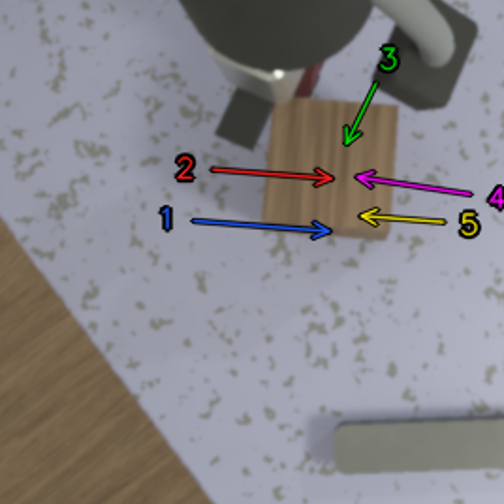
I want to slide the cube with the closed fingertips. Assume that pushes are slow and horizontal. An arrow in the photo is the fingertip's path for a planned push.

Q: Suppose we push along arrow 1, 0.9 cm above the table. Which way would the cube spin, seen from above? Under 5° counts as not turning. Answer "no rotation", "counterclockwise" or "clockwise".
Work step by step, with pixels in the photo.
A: The push goes from [193, 220] to [328, 231].
In the photo, it goes mostly right.
The center of mass is at [333, 173]. Projected to the push's height, it's at [335, 180].
The push's line passes below the center of mass.
Pushing right, below the center of mass, turns it counterclockwise.
Answer: counterclockwise
